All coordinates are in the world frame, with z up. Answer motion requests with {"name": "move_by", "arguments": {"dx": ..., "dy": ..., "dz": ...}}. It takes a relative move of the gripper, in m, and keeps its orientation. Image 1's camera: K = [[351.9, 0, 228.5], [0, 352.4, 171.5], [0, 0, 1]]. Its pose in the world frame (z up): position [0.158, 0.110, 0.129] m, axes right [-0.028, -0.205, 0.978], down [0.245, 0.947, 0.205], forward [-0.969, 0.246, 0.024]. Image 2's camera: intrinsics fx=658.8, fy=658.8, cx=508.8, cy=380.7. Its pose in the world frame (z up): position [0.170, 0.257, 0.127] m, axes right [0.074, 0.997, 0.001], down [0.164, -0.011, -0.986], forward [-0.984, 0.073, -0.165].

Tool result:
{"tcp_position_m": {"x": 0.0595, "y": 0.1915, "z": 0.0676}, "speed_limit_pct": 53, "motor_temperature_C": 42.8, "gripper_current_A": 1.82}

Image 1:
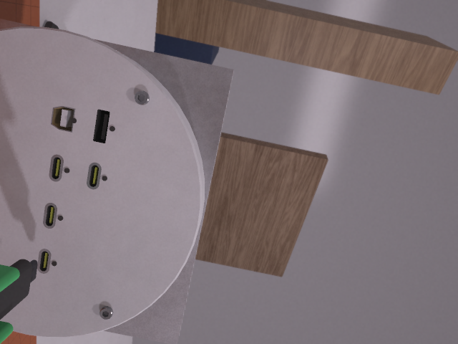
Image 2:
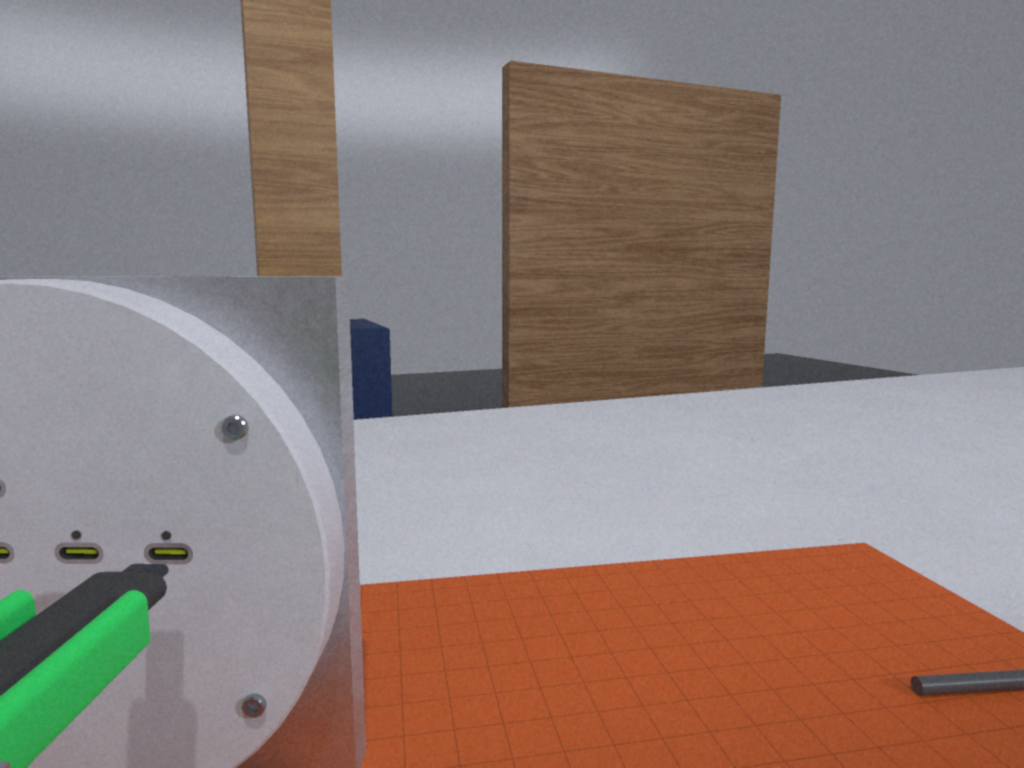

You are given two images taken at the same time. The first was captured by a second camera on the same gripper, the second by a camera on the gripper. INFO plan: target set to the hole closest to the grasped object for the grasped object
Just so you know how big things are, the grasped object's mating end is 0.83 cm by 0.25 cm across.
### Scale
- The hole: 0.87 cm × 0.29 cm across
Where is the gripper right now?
{"x": 0.0595, "y": 0.1915, "z": 0.0676}
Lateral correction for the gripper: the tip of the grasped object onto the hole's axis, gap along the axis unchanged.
{"name": "move_by", "arguments": {"dx": 0.0000, "dy": 0.0000, "dz": -0.0001}}
